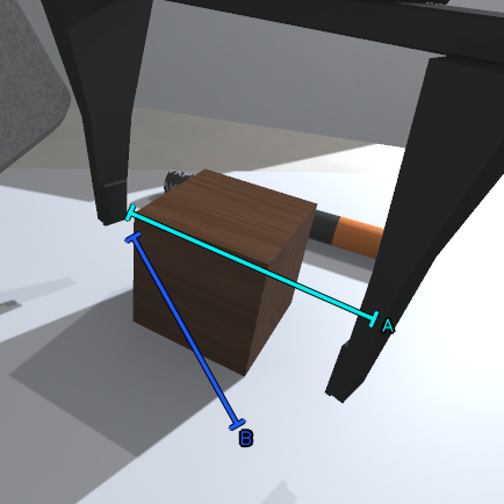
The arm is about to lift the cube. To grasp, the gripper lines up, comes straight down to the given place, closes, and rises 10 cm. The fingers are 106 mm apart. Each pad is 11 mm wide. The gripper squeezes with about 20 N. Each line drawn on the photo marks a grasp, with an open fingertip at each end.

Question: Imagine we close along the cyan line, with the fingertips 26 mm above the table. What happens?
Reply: It's held firmly, and lifts cleanly.
